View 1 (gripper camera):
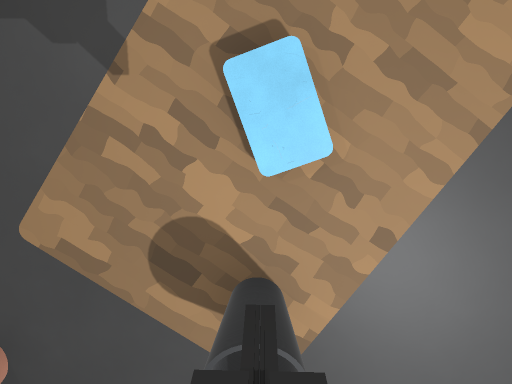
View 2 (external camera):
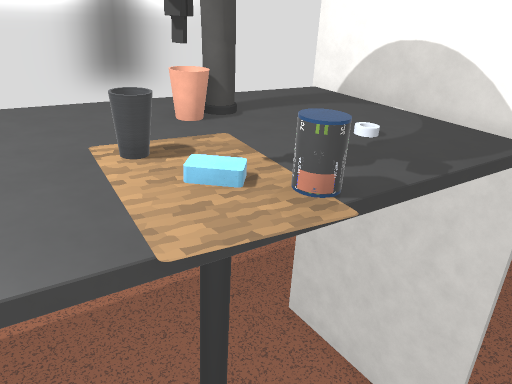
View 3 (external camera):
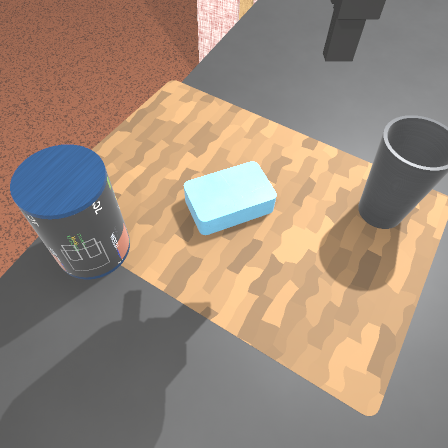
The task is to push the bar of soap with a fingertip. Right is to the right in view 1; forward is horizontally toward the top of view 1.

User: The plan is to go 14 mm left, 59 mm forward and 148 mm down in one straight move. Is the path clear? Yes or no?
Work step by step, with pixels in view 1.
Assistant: Path of the gripper's tip: [259, 329] to [241, 127]
Height above the table: 188 mm to 40 mm
Nothing is in the way.
Answer: Yes
